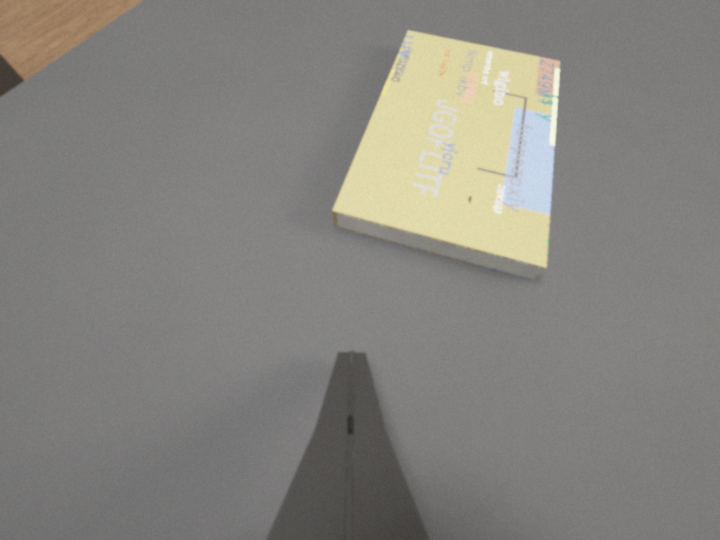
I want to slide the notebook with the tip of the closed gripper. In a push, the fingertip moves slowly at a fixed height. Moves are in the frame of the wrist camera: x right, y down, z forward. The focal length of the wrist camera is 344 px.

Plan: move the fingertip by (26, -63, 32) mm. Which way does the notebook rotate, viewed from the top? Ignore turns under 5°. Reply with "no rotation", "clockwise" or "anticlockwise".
no rotation

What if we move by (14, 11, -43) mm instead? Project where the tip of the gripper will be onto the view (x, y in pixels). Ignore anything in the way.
(404, 448)

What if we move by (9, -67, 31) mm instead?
(373, 197)

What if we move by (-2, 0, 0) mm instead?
(346, 359)

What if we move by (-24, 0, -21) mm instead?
(273, 377)

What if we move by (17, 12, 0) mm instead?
(397, 390)

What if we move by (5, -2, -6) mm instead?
(366, 359)
